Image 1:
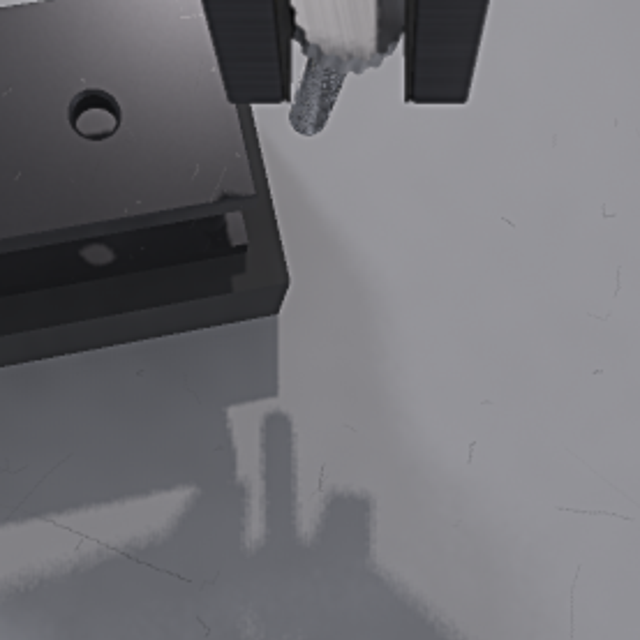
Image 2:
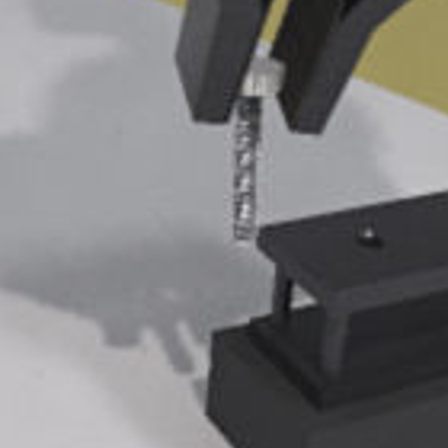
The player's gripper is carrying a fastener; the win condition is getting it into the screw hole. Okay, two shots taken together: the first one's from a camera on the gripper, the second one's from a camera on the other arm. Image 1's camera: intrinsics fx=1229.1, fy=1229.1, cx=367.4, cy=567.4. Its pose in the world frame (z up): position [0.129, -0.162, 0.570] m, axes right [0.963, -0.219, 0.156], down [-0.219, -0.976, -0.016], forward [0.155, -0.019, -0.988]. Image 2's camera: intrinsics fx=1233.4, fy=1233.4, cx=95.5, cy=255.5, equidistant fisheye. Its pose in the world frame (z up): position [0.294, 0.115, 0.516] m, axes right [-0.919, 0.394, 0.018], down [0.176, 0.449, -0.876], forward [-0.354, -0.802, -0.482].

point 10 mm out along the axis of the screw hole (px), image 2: (374,202)
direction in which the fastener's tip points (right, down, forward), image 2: [0.01, 0.89, 0.45]
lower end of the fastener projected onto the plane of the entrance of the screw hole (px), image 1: (305,124)
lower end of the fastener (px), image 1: (307,117)
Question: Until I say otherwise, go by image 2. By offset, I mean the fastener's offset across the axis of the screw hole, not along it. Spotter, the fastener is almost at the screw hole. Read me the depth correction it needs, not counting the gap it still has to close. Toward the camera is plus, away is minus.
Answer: -12.4 mm
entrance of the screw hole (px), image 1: (94,114)
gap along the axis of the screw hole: 2.8 mm
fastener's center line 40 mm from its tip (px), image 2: (251,72)
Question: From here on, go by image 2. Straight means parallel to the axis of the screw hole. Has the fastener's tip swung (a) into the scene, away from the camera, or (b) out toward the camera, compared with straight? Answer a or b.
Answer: b
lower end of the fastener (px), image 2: (243,239)
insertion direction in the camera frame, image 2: [-0.02, 0.88, 0.48]
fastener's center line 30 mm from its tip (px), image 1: (336,38)
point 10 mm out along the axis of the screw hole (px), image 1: (90,87)
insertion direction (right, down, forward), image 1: [-0.16, 0.02, 0.99]
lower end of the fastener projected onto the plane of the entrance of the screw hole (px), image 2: (242,250)
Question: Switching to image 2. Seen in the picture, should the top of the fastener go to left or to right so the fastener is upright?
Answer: right
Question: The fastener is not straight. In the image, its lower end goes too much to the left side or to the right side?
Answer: right
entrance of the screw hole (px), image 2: (369,240)
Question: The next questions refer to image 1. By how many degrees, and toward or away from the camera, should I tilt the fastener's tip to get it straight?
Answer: 2 degrees, toward the camera.
